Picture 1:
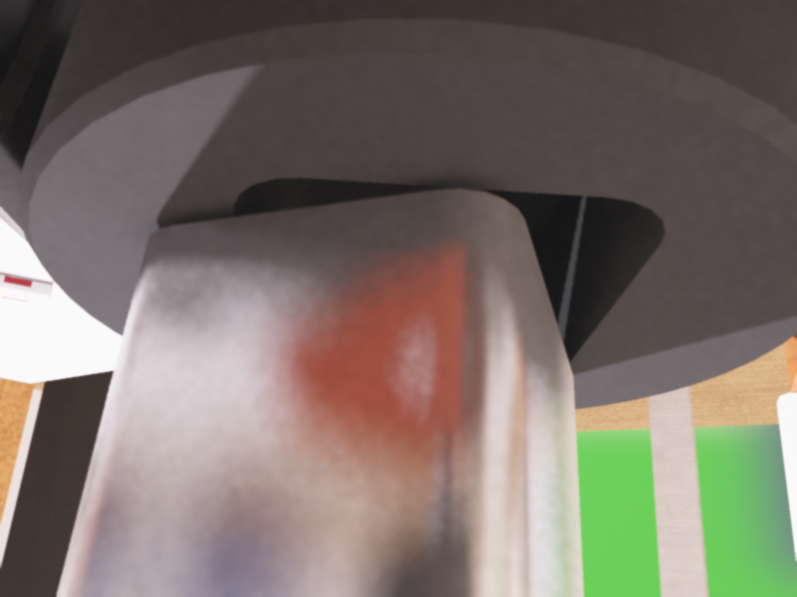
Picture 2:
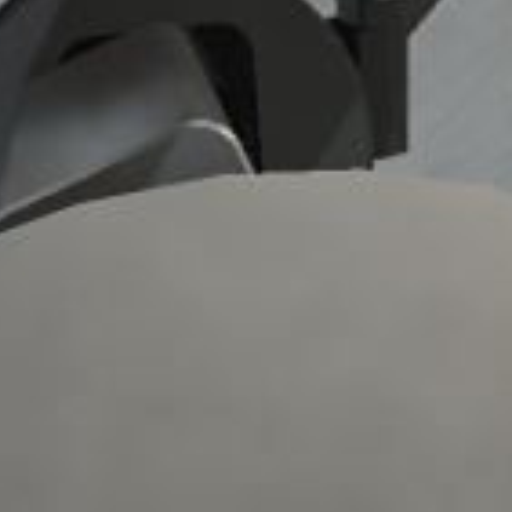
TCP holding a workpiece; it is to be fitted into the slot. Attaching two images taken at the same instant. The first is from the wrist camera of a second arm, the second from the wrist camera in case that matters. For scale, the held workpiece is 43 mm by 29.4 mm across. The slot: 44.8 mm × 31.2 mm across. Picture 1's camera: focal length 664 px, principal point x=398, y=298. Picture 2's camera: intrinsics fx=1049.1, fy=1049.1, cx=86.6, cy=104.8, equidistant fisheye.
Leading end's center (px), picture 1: x=398, y=322
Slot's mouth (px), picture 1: x=432, y=319
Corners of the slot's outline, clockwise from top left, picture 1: x=217, y=172, x=692, y=202, x=543, y=396, x=298, y=379
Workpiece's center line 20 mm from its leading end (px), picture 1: x=382, y=544
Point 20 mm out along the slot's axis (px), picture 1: x=421, y=539
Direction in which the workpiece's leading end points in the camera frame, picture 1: [0.06, -0.91, 0.42]
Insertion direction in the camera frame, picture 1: [0.06, -0.91, 0.42]
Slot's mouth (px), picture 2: x=166, y=165
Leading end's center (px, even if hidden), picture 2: x=146, y=168
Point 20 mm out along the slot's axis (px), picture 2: x=177, y=208
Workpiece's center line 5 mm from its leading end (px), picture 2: x=148, y=178
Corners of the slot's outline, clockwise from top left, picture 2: x=53, y=41, x=250, y=18, x=269, y=279, x=87, y=301
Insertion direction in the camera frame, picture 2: [-0.01, -0.25, 0.97]
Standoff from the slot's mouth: 1 mm
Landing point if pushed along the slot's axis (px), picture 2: x=146, y=167
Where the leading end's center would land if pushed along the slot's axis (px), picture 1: x=398, y=317
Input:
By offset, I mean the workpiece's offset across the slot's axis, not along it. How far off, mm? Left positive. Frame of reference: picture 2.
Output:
3 mm
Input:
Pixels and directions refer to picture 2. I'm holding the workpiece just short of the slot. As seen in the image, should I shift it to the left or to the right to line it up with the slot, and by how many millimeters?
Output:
To the right, 3 mm
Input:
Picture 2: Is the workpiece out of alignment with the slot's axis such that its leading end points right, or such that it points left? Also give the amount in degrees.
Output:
0°
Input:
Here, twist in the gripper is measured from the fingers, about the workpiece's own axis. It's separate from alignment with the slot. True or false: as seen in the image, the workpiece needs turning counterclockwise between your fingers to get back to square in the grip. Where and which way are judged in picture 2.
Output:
False
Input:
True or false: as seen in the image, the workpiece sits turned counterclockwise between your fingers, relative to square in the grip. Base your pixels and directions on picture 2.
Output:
True
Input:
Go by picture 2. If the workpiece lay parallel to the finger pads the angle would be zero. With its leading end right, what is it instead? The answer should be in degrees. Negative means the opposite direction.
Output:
0
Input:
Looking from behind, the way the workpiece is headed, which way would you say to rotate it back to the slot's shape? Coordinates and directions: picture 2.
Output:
Clockwise.
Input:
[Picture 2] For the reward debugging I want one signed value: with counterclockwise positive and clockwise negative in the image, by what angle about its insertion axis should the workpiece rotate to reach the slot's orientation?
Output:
-20°
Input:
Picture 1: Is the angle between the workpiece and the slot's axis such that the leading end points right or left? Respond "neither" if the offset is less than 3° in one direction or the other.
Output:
neither
